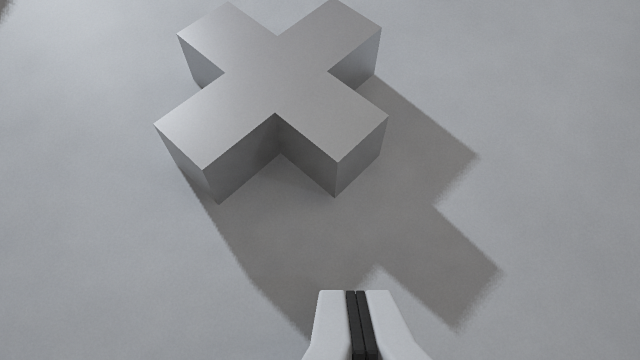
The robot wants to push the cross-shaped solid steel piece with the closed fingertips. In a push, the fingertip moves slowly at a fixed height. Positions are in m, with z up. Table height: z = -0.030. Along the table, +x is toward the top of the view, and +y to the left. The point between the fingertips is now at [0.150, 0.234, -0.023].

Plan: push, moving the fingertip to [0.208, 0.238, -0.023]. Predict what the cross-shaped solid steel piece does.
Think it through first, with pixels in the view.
The push goes from [354, 312] to [335, 133].
In the view, it goes mostly up.
The center of mass is at [279, 95]. Projected to the push's height, it's at [279, 102].
The push's line passes right of the center of mass.
Pushing up, right of the center of mass, turns it counterclockwise.
Answer: It slides, and turns counterclockwise by about 20° (seen from above).
